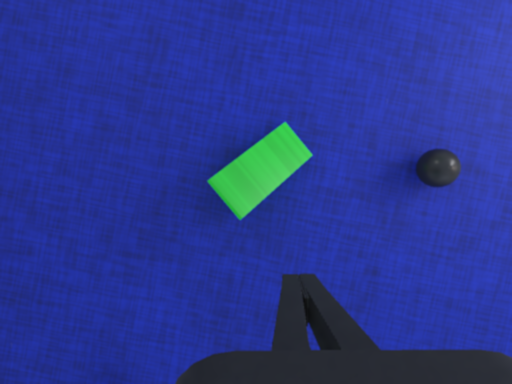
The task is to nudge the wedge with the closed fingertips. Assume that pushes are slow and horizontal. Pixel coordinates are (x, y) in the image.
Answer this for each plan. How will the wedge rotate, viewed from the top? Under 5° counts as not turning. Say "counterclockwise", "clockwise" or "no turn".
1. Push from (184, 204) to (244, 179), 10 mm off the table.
no turn
